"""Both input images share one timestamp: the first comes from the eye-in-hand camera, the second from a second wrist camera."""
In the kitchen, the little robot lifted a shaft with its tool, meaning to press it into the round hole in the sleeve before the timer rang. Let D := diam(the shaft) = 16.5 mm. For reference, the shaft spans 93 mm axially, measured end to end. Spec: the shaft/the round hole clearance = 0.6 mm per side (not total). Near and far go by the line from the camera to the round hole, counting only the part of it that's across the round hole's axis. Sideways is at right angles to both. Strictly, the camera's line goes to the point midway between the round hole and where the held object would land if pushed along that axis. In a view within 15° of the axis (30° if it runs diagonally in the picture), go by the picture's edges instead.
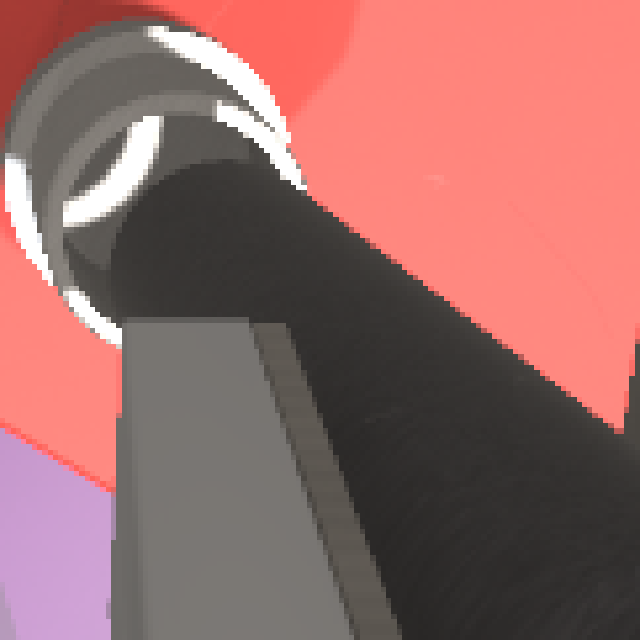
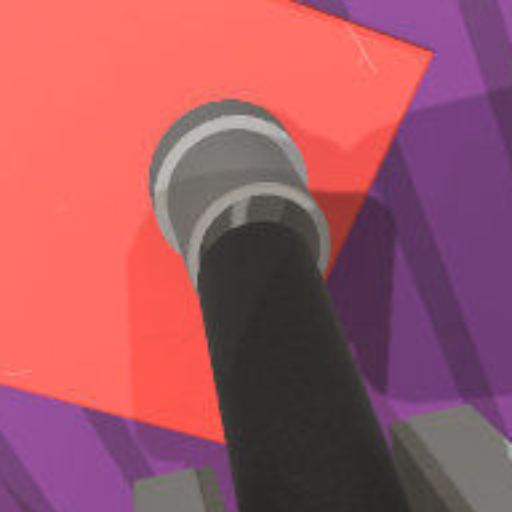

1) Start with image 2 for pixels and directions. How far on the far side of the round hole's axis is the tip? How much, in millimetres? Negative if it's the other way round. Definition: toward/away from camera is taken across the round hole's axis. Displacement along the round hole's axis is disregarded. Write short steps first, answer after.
Image 2: tip at [256, 276], round hole at [259, 255]
Image 1: tip at [217, 269], round hole at [178, 230]
Let g be the gap along the axis, d the offset away from image 2's camera, and s the offset to the right in image 2
s ≈ -1.6 mm
In image 2 it looks 2.3 mm out along the axis: 0.42 g + 0.91 d + 0.01 s = 2.3
In image 1 it looks 4.0 mm out along the axis: 0.22 g - 0.94 d - 0.27 s = 4.0
Solving: g = 9.1 mm, d = -1.7 mm
Final answer: -1.7
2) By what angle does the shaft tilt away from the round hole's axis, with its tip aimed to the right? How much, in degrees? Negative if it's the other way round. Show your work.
Tip at [256, 276]
50 mm back along its center line: [312, 476]
If it were straight, that would be at [342, 467]
The difference has a component of 31.1 px to the left
At about 9.78 px/mm, that's 31.1 / 9.78 = 3.2 mm
Its back end leans asin(3.2 / 50) = 4° that way, so its tip points to the right
Final answer: 4
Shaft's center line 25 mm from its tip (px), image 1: [290, 347]
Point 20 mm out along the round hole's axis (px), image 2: [287, 314]
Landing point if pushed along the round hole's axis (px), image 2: [244, 250]
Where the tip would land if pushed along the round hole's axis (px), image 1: [203, 245]
